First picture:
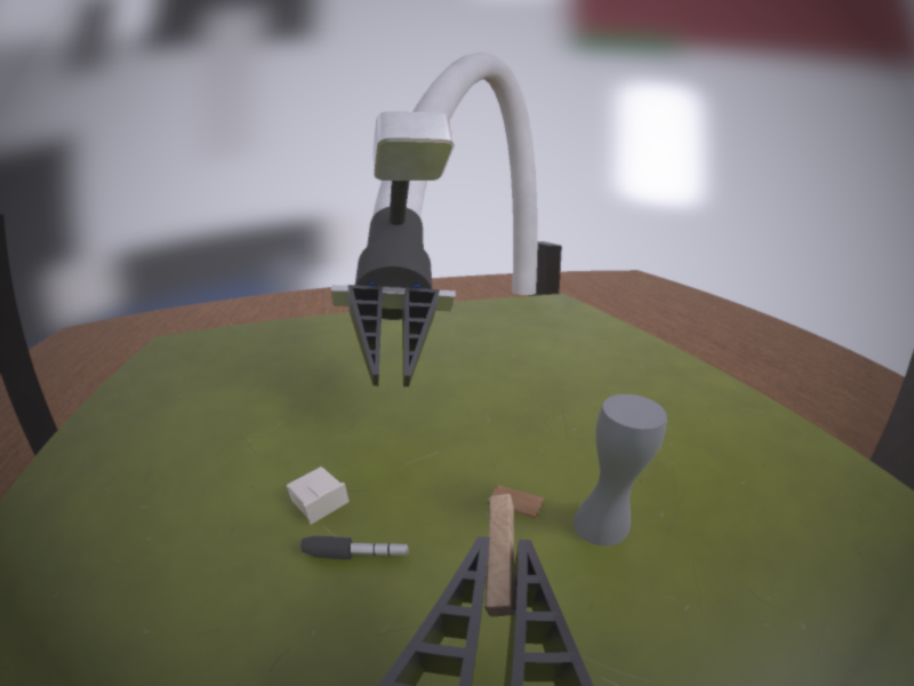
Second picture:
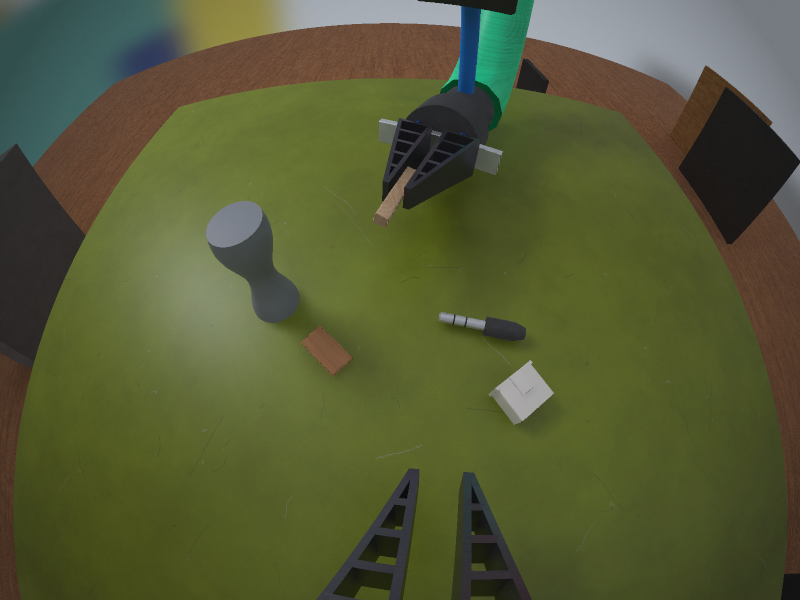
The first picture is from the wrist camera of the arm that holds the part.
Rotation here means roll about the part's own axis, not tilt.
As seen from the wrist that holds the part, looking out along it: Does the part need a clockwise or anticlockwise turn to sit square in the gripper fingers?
clockwise

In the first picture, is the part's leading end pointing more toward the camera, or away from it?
away
